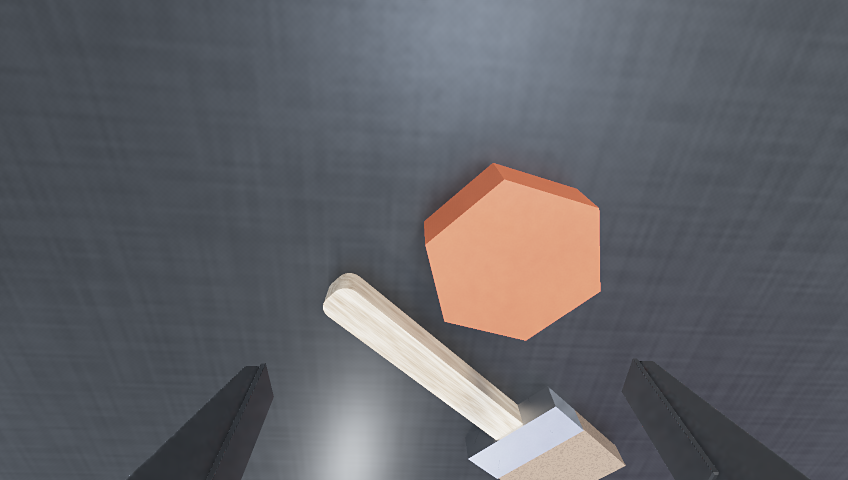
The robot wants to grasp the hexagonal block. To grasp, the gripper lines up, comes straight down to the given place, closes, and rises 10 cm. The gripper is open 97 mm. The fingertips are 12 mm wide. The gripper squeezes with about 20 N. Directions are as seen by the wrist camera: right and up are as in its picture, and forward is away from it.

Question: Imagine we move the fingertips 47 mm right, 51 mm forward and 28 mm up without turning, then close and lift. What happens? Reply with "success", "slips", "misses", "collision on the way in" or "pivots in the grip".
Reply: collision on the way in
